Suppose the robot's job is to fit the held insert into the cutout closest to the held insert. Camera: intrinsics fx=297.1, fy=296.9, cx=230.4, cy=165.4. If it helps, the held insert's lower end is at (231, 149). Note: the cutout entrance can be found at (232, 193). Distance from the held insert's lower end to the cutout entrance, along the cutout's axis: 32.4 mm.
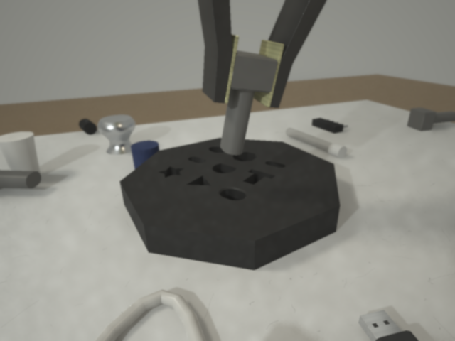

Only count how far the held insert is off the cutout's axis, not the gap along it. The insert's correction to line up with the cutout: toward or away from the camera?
Away
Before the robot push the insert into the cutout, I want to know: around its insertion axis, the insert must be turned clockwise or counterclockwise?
Counterclockwise
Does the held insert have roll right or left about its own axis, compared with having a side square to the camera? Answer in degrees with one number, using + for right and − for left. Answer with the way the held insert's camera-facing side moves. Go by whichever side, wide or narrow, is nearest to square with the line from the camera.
+24
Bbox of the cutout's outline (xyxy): [220, 187, 245, 199]
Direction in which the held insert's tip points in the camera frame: [-0.17, 0.90, 0.41]
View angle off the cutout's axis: 60 deg
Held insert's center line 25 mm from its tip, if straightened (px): (230, 109)
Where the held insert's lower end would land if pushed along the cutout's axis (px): (232, 195)
